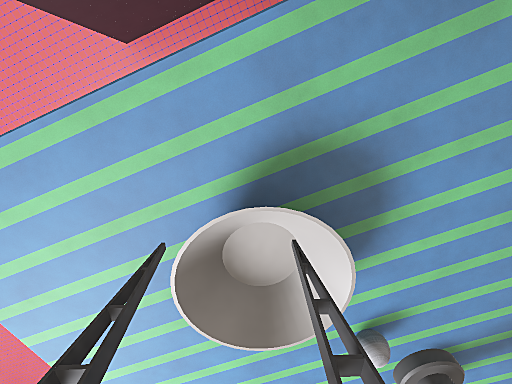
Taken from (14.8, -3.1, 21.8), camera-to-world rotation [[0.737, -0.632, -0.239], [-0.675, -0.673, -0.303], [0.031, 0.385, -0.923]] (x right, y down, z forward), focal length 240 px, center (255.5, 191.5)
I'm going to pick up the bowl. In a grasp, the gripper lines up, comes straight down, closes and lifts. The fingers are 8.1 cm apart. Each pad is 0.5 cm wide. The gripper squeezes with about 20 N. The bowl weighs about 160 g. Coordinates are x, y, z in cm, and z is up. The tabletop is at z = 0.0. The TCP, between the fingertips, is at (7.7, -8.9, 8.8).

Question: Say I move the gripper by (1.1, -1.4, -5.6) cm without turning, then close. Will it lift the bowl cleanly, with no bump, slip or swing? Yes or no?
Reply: No

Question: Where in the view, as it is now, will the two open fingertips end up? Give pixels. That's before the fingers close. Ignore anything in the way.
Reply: (207, 210) and (300, 208)

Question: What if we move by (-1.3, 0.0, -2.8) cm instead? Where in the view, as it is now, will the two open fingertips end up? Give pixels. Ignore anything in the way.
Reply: (166, 233) and (272, 231)

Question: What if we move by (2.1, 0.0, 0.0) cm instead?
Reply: (187, 225) and (317, 222)
